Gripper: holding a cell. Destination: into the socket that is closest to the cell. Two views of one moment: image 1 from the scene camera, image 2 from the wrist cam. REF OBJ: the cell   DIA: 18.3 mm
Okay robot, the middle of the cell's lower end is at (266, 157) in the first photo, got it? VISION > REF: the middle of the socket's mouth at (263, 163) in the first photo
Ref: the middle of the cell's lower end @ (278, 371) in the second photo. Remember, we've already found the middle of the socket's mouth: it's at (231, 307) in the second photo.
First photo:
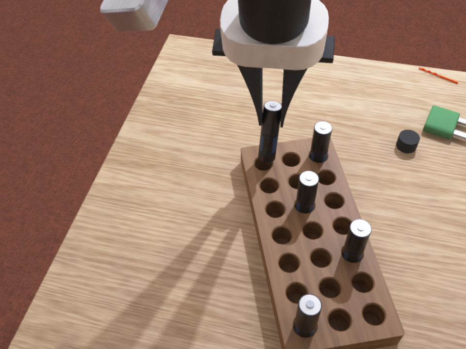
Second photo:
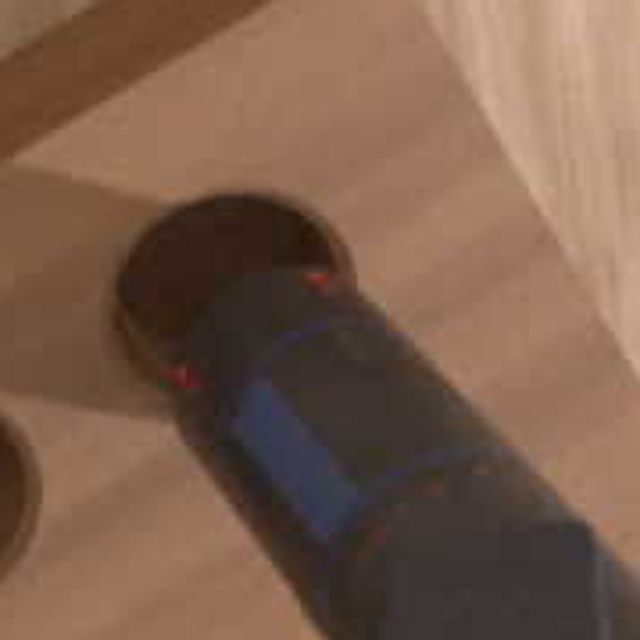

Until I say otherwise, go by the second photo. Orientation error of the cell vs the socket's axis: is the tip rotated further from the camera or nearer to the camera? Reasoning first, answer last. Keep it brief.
Tip at (278, 371)
20 mm back along its center line: (374, 486)
If it were straight, that would be at (323, 492)
The difference has a component of 16.3 px further from the camera
At about 12.13 px/mm, that's 16.3 / 12.13 = 1.3 mm
Its tail end leans asin(1.3 / 20) = 4° that way, so its tip points nearer to the camera
Final answer: Nearer

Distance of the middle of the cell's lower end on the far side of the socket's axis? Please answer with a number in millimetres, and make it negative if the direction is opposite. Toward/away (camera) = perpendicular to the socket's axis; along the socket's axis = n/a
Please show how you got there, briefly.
The second photo: tip at (278, 371), socket at (231, 307)
The first photo: tip at (266, 157), socket at (263, 163)
Let g be the gap along the axis, d the offset away from the second photo's camera, and s the offset to the right in the second photo
s ≈ 1.7 mm
In the second photo it looks 6.1 mm out along the axis: 0.43 g + 0.9 d - 0.01 s = 6.1
In the first photo it looks 6.2 mm out along the axis: 0.63 g + 0.02 d + 0.77 s = 6.2
Solving: g = 7.7 mm, d = 3.1 mm
Final answer: 3.1

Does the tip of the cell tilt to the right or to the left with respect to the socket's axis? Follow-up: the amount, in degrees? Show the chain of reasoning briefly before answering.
Tip at (278, 371)
20 mm back along its center line: (374, 486)
If it were straight, that would be at (323, 492)
The difference has a component of 49.9 px to the right
At about 13.97 px/mm, that's 49.9 / 13.97 = 3.6 mm
Its tail end leans asin(3.6 / 20) = 10° that way, so its tip points to the left
Final answer: Left, 10°
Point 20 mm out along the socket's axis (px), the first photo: (263, 150)
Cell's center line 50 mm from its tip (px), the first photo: (271, 118)
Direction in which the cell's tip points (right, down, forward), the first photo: [-0.05, 0.74, 0.67]
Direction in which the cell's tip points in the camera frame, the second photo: [-0.44, -0.28, 0.85]
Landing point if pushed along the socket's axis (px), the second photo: (262, 331)
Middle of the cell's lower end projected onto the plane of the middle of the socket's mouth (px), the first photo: (266, 161)
